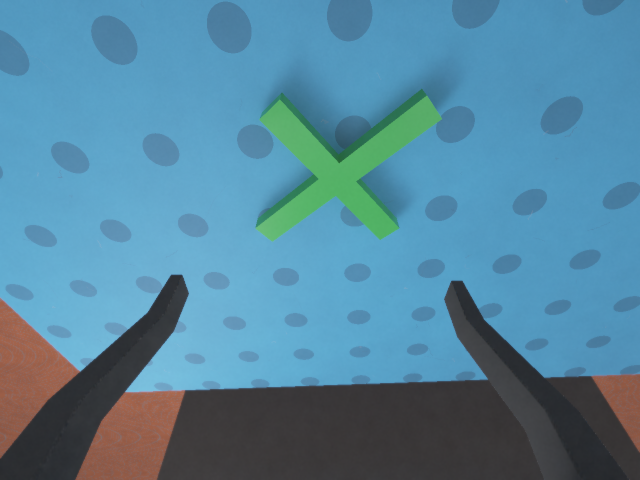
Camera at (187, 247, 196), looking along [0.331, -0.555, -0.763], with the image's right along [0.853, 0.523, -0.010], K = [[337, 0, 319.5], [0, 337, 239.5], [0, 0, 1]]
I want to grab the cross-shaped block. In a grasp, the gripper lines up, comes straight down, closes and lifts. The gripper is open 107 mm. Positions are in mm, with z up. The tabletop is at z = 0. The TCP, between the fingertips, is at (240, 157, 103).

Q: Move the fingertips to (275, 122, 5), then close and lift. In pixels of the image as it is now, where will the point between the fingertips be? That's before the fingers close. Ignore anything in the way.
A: (336, 230)

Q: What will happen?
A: A finger hits the cross-shaped block on the way in.

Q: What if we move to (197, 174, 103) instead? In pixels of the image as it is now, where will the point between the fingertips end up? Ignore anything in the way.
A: (236, 214)

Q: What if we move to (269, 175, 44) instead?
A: (381, 206)

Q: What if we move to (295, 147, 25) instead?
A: (382, 237)

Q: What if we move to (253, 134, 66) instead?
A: (317, 269)

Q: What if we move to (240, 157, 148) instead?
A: (314, 399)

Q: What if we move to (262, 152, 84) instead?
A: (350, 279)

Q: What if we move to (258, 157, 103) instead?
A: (352, 302)

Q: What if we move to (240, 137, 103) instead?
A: (293, 313)
